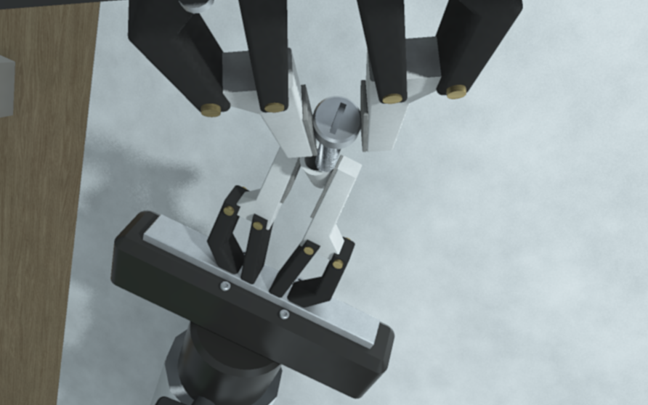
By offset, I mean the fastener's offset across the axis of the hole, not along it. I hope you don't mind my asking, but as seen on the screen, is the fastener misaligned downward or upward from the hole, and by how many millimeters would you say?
Downward, 1.8 mm

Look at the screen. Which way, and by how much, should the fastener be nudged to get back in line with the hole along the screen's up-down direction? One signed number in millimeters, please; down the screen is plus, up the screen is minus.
-1.8 mm

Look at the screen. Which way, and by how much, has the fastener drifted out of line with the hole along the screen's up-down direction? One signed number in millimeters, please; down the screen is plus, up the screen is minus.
+1.8 mm

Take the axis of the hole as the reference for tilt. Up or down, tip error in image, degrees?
Down 6.4°

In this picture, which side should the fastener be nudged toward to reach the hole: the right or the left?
It should be nudged toward the left.

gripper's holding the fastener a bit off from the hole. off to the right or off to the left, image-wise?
to the right

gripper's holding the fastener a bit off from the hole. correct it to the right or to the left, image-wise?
to the left

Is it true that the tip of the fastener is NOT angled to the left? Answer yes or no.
no
